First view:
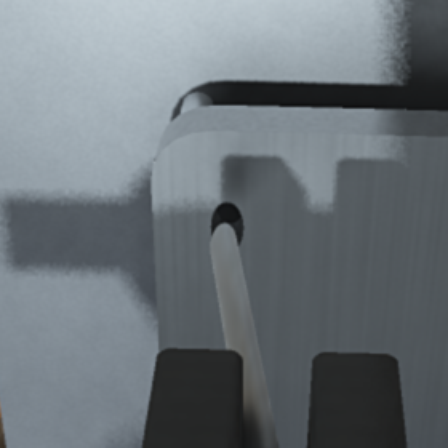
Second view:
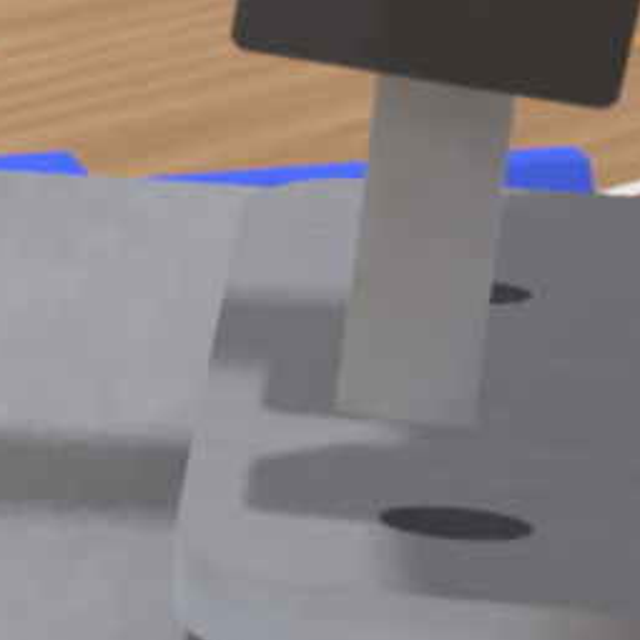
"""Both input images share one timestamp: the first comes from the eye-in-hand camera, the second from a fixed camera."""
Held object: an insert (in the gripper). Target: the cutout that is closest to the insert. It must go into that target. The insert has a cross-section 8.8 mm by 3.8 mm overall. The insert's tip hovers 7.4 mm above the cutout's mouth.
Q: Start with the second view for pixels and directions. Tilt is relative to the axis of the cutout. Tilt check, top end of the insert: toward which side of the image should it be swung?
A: Left

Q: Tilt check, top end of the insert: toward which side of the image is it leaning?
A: Right

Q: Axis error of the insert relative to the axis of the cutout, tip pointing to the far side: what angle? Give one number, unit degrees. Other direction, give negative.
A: -13

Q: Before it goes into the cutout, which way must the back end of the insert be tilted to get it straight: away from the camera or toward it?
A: The back end must be tilted 13° toward the camera.
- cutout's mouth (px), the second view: [455, 523]
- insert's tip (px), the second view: [404, 415]
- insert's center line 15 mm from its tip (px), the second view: [433, 188]
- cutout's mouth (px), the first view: [227, 227]
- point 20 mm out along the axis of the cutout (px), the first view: [214, 345]
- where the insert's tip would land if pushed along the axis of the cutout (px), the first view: [227, 208]
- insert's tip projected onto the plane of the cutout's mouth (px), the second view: [396, 517]
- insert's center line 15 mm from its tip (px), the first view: [241, 341]
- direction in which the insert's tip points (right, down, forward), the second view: [-0.08, 0.98, 0.18]
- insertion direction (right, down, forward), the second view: [0.02, 0.92, 0.39]
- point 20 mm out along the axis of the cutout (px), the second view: [480, 239]
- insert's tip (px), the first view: [223, 246]

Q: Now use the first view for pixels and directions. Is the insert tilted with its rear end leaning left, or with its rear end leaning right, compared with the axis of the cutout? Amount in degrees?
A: 14° right

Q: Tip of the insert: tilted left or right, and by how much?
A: Left by 14°
